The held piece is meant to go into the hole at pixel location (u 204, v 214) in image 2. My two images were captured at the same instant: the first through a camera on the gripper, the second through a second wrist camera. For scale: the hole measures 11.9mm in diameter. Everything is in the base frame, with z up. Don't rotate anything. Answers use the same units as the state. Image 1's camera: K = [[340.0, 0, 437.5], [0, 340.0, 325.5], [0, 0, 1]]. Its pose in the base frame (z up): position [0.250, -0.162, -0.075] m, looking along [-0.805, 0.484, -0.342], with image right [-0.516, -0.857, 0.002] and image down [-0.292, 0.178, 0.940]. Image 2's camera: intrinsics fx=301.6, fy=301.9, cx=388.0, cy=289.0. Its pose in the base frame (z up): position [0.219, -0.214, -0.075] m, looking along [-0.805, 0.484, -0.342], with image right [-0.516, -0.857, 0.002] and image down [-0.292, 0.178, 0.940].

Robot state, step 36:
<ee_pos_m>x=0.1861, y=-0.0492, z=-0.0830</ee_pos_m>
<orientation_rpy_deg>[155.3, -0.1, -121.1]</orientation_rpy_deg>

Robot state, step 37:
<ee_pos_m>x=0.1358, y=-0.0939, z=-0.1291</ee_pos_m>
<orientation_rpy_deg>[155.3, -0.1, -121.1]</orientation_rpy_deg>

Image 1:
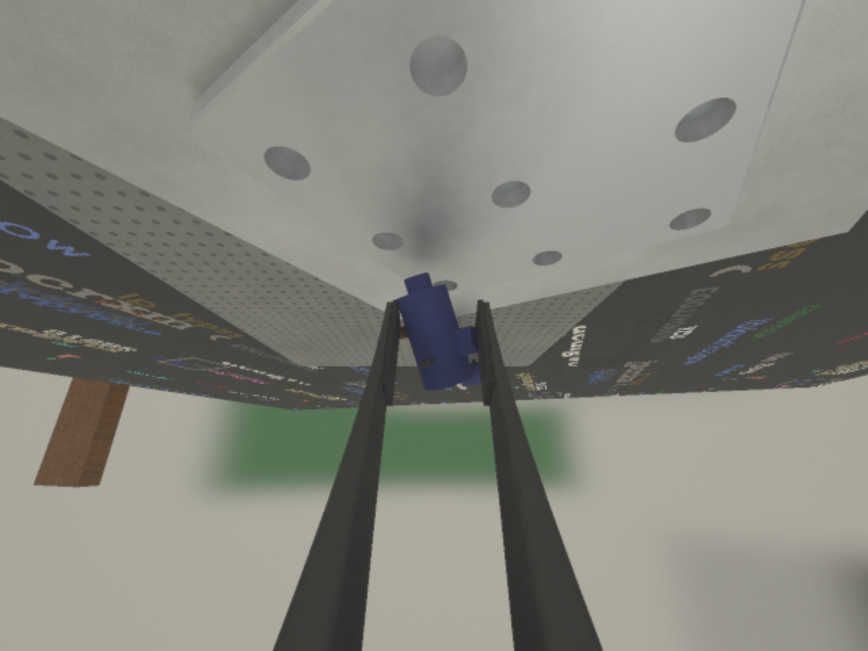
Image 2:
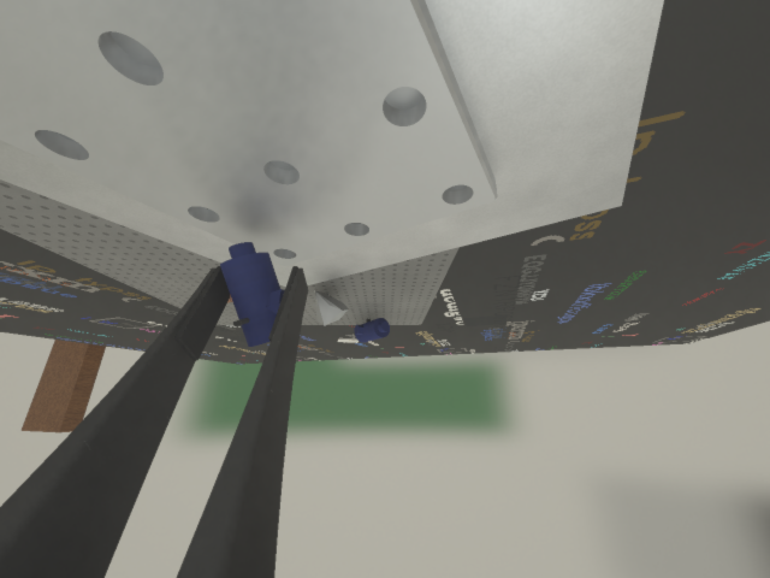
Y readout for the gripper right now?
-0.0939

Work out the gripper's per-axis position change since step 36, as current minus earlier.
x=-0.0503, y=-0.0447, z=-0.0461

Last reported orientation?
[155.3, -0.1, -121.1]
